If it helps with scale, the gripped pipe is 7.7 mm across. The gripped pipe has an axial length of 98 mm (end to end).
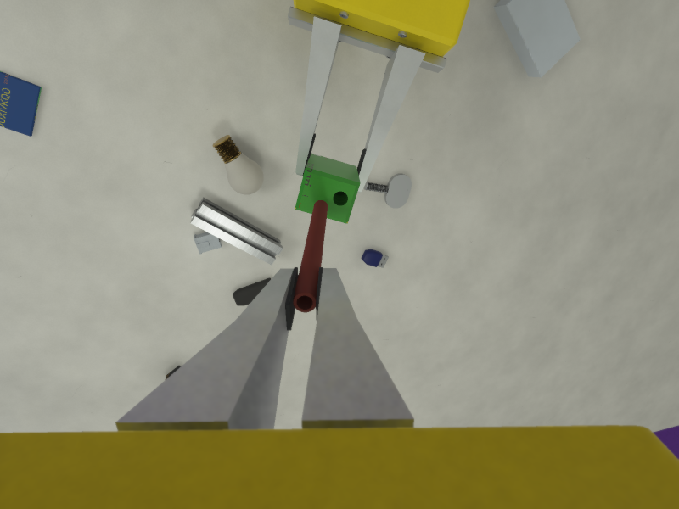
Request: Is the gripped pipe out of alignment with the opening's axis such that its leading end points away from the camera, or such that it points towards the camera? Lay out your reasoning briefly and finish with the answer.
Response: Leading end at (320, 206)
50 mm back along its center line: (314, 242)
If it were straight, that would be at (316, 238)
The difference has a component of 4.1 px away from the camera
At about 2.17 px/mm, that's 4.1 / 2.17 = 1.9 mm
Its tail end leans asin(1.9 / 50) = 2° that way, so its leading end points towards the camera
Answer: towards

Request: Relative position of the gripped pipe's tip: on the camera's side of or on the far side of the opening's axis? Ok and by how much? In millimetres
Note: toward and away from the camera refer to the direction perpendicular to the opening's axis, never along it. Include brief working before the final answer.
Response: Leading end at (320, 206), opening at (340, 198)
Gap along the axis ≈ 3.2 mm
Pushed straight in, it lands at (321, 205)
Its miss has a component of 7.9 px away from the camera
Scale that way ≈ 1.75 px/mm
Offset = 7.9 / 1.75 = 4.5 mm
Answer: 4.5 mm to the far side

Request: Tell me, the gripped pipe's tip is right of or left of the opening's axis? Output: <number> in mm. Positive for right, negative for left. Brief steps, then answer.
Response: Leading end at (320, 206), opening at (340, 198)
Gap along the axis ≈ 3.2 mm
Pushed straight in, it lands at (321, 205)
Its miss has a component of 18.9 px left
Scale that way ≈ 1.8 px/mm
Offset = 18.9 / 1.8 = 10.5 mm
Answer: -10.5

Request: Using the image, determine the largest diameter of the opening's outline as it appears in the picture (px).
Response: 15

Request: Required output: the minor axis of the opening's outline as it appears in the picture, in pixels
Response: 14

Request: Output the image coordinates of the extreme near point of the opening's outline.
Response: (341, 191)

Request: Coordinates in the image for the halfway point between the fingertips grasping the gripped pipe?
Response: (309, 278)

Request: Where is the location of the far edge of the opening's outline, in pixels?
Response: (339, 205)

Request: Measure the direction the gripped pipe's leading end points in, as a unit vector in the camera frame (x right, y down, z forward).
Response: [0.01, -0.41, 0.91]

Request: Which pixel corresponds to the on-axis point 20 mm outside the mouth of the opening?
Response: (340, 208)

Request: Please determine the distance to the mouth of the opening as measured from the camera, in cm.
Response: 21.6 cm

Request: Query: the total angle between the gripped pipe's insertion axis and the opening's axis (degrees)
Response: 2
